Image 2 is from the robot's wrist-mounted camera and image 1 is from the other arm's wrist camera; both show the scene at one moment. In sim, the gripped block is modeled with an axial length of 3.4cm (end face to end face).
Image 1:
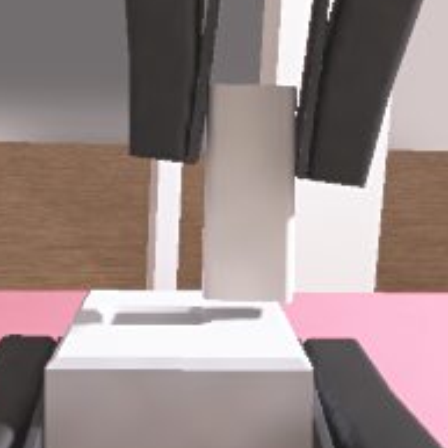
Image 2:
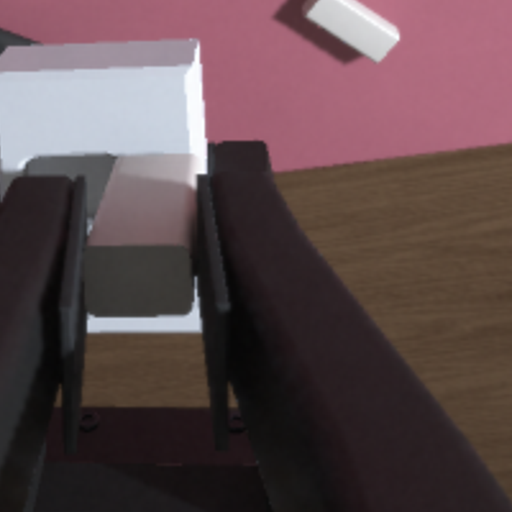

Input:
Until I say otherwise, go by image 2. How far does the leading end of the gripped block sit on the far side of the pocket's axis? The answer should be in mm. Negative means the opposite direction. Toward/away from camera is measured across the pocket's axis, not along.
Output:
-8
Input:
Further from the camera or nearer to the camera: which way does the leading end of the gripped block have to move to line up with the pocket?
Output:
further
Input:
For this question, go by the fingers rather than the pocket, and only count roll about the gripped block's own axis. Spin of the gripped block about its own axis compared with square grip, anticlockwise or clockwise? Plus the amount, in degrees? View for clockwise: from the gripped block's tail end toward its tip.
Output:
3° anticlockwise
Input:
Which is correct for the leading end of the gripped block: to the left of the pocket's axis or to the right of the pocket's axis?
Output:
right
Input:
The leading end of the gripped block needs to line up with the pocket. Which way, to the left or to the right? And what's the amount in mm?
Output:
13 mm left
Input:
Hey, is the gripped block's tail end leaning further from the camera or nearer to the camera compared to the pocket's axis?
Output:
nearer
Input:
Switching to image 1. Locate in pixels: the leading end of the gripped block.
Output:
(246, 297)
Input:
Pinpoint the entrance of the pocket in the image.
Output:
(152, 314)
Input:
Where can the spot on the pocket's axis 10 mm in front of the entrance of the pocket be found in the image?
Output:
(153, 251)
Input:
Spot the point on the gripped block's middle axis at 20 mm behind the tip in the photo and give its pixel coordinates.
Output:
(249, 173)
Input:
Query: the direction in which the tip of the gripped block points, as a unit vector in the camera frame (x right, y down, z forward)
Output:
[-0.03, 1.00, -0.07]
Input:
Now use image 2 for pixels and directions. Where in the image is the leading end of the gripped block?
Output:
(159, 183)
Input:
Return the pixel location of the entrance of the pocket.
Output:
(72, 193)
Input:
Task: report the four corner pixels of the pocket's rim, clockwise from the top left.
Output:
(19, 159), (120, 156), (126, 227), (26, 229)
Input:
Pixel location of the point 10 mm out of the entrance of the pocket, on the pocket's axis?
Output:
(61, 221)
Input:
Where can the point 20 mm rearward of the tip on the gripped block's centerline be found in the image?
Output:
(147, 235)
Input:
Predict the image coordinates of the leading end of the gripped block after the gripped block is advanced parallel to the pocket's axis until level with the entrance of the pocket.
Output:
(160, 177)
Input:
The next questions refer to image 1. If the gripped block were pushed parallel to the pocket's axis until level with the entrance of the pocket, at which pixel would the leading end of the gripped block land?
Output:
(246, 312)
